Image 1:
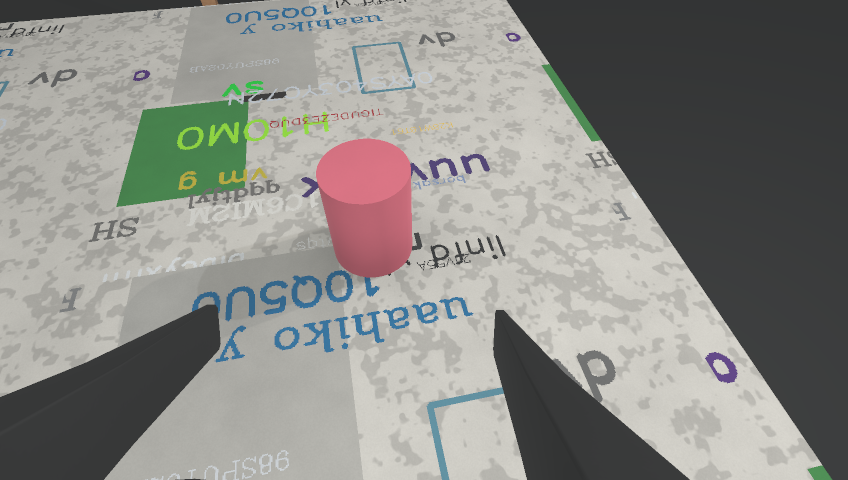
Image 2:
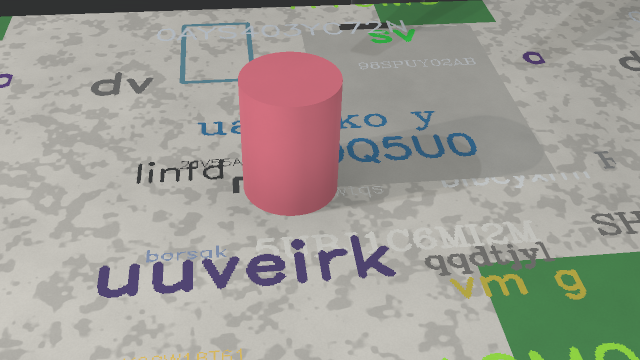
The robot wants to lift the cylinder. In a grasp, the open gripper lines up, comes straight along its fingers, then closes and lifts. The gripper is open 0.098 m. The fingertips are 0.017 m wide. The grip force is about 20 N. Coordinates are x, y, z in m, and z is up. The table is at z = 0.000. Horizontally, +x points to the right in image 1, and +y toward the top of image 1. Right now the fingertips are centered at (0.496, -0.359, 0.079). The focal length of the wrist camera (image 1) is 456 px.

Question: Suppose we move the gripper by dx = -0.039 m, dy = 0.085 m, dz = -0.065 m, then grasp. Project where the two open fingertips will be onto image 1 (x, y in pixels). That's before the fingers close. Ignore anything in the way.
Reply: (230, 245) and (398, 249)

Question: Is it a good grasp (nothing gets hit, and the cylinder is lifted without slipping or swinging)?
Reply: No
